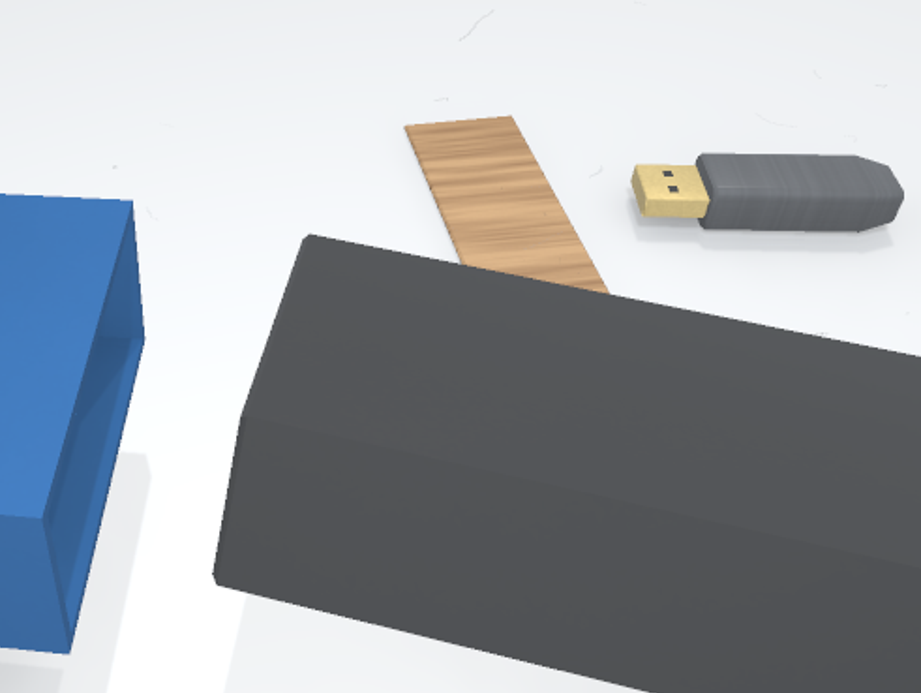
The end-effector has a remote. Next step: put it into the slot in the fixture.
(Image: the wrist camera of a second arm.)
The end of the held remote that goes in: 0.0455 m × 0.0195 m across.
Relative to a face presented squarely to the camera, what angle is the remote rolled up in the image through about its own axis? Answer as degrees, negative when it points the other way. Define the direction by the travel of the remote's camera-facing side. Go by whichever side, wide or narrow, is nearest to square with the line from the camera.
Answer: -30
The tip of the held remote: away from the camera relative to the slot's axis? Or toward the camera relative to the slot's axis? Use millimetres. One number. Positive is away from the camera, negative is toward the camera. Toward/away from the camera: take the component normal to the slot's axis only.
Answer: -3.2
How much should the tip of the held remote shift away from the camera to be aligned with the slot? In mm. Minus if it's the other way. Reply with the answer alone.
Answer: 3.2
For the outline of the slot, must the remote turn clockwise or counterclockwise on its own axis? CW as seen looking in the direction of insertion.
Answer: Counterclockwise
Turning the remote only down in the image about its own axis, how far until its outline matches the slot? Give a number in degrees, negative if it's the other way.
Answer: 17
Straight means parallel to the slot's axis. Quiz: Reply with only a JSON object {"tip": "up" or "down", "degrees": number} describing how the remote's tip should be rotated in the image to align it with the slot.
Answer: {"tip": "down", "degrees": 8}
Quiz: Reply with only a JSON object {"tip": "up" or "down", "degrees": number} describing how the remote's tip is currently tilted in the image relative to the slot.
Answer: {"tip": "up", "degrees": 8}
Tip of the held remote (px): [262, 387]
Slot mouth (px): [103, 411]
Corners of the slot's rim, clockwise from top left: [131, 218], [142, 339], [71, 633], [47, 515]
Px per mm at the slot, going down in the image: 8.7
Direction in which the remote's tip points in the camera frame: [-0.97, -0.21, 0.14]
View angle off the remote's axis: 87°
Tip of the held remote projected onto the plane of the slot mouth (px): [100, 376]
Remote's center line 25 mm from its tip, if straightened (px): [495, 404]
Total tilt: 8°
